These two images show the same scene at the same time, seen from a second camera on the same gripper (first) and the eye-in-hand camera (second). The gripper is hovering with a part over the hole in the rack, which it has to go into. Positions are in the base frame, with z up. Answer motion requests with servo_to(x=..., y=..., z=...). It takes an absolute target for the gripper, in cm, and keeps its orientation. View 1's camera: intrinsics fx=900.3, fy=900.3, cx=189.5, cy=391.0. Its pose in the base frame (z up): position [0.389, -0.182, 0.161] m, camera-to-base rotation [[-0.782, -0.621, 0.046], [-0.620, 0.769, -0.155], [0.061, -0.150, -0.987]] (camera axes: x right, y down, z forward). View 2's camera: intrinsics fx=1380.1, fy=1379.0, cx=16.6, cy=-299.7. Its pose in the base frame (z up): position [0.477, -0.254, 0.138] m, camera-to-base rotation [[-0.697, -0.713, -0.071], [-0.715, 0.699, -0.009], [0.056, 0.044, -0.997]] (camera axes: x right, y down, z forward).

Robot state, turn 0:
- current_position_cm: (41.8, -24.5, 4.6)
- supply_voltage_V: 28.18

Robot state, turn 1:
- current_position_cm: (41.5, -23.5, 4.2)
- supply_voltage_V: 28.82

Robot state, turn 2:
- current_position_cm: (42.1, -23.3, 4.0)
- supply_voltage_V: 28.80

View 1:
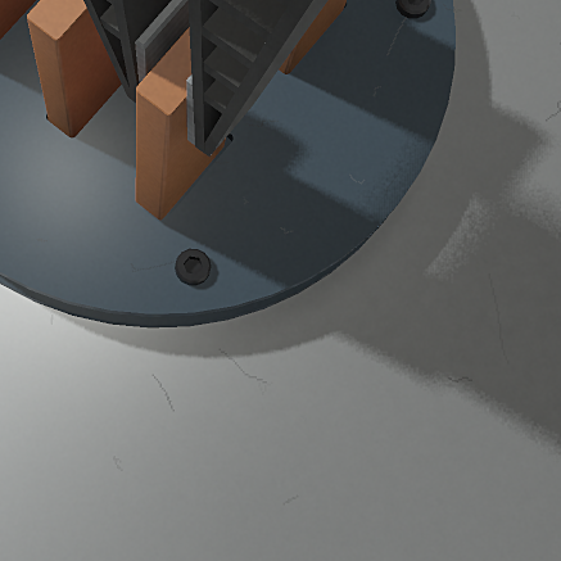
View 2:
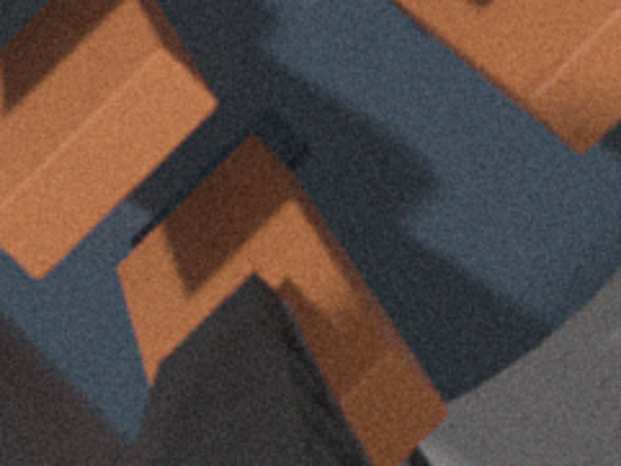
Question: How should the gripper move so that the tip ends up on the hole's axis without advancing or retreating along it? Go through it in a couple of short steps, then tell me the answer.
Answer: Now at (42.1, -23.3, 4.0)
Move by (0.0, -0.2, 0.0)
x: 42.1 + 0.0 = 42.1
y: -23.3 - 0.2 = -23.5
z: 4.0 + 0.0 = 4.0
Answer: servo_to(x=42.1, y=-23.5, z=4.0)

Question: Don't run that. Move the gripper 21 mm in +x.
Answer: servo_to(x=44.2, y=-23.3, z=4.0)
